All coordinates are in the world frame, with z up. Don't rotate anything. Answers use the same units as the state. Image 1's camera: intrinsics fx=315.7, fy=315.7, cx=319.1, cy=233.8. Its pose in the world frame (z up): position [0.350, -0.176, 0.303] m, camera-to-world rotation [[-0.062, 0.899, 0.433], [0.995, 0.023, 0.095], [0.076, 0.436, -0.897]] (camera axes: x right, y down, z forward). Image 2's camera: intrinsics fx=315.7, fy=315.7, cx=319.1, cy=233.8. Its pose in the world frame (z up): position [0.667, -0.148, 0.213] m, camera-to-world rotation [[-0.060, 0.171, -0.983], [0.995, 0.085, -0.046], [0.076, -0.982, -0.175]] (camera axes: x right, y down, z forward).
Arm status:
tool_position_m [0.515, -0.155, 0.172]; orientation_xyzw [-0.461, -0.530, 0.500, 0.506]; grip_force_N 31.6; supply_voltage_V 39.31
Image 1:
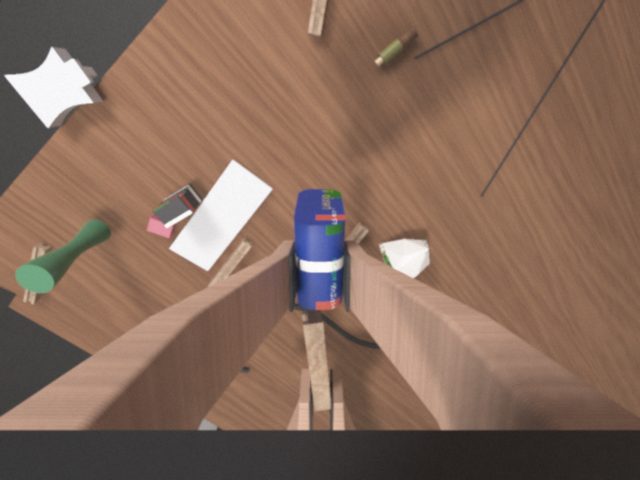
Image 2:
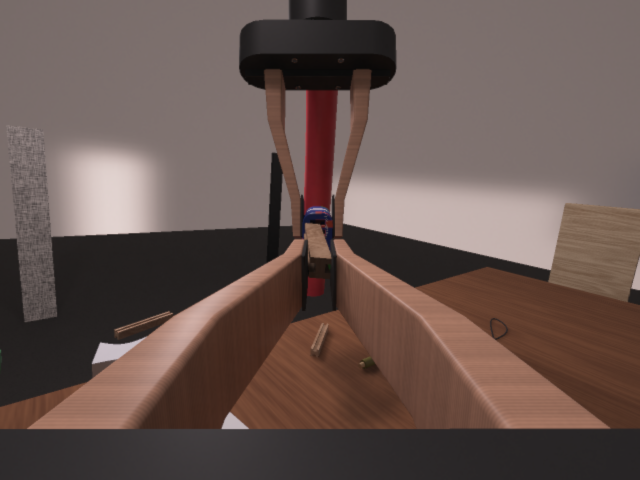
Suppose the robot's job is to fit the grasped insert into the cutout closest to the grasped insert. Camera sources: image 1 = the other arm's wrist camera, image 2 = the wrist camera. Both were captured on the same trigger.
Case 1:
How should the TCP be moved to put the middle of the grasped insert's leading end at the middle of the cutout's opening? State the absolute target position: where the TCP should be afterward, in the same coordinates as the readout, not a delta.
[0.502, -0.152, 0.173]
